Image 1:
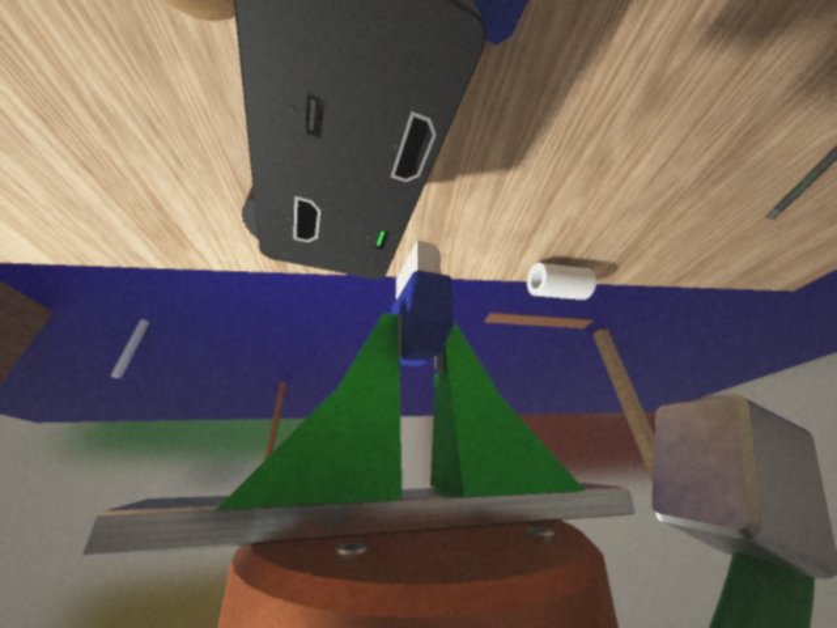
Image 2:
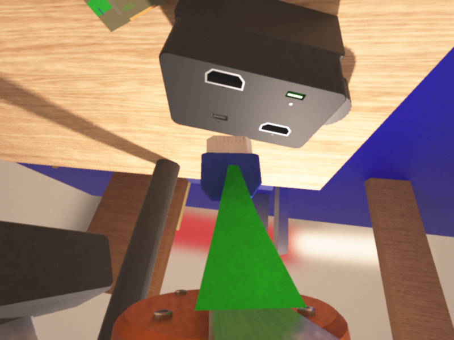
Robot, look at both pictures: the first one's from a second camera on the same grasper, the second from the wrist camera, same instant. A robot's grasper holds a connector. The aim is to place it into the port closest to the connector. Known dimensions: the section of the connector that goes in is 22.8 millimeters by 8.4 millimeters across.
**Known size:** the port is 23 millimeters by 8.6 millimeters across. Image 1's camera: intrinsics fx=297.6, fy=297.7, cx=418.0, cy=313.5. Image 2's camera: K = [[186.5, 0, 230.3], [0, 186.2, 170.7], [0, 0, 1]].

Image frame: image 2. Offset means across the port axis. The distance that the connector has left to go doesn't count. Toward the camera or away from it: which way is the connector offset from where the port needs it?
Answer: Toward
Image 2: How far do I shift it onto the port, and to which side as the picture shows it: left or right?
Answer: 8.9 mm to the left
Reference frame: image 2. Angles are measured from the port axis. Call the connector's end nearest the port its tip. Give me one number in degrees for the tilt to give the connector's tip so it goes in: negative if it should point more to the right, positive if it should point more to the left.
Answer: -10°
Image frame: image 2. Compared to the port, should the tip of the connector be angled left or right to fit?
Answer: Right.
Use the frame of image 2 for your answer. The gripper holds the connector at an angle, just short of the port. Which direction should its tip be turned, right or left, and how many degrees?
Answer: Right, 10 degrees
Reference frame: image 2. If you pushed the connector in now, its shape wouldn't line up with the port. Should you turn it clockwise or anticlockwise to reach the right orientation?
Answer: Turn it clockwise.
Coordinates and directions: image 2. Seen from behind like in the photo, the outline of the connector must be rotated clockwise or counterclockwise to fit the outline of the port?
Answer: clockwise
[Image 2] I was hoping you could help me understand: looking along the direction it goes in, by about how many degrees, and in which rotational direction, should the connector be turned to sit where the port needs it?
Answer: 3° clockwise
